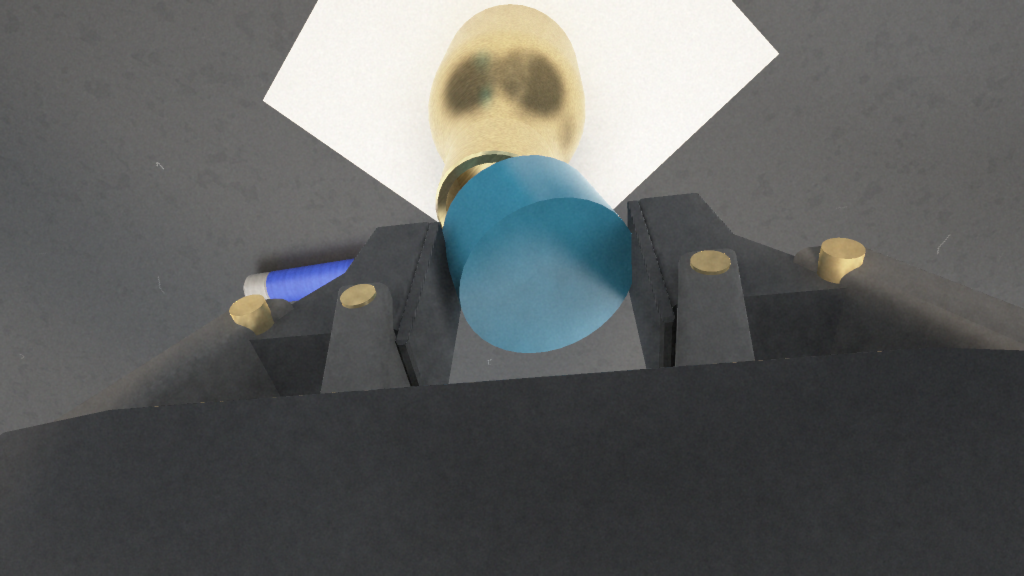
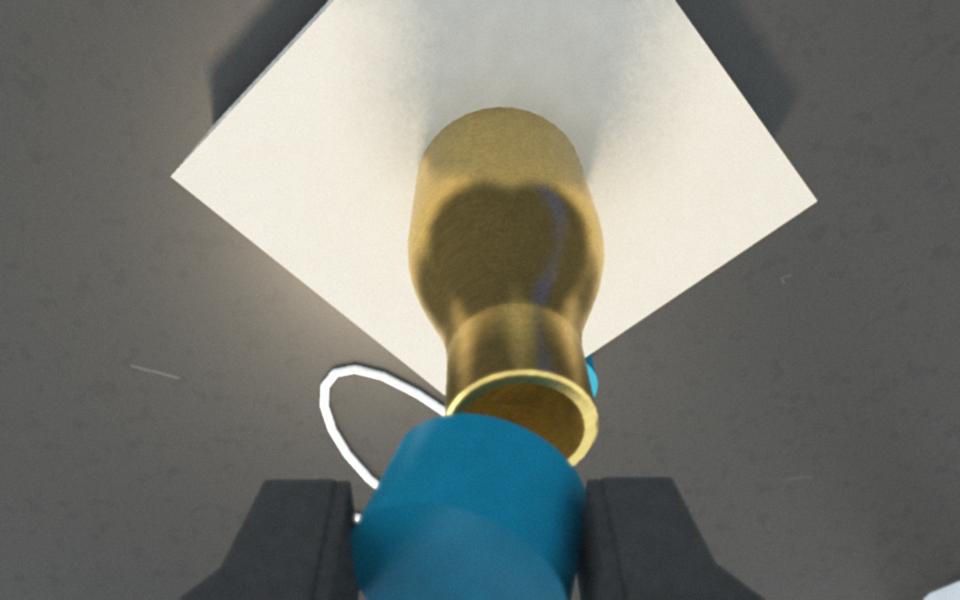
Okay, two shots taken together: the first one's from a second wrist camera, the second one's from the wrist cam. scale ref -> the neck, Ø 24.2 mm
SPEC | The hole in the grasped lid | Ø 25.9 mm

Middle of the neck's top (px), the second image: [521, 431]
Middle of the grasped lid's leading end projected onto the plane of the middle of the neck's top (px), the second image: [486, 436]
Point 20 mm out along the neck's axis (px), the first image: [489, 267]
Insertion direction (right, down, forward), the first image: [0.03, -0.59, 0.80]
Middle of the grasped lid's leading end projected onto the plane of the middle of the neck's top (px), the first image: [523, 202]
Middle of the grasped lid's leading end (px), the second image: [488, 490]
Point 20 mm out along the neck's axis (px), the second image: [530, 539]
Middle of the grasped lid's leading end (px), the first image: [522, 231]
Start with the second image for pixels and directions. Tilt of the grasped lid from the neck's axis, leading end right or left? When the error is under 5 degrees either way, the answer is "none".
Right
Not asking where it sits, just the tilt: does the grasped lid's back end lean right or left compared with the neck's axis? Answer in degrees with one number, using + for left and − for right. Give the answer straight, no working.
+17
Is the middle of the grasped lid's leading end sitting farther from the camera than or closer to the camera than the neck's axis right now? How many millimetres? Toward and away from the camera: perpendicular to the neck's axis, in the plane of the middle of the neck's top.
Farther, 0.5 mm
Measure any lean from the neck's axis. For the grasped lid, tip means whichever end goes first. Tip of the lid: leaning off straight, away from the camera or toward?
Away
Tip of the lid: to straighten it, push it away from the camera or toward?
Toward
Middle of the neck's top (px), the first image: [496, 209]
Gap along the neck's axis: 10.9 mm
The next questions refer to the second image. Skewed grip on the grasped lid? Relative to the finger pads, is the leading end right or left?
Right
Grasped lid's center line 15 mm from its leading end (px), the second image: [456, 577]
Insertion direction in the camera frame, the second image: [-0.02, -0.56, 0.83]
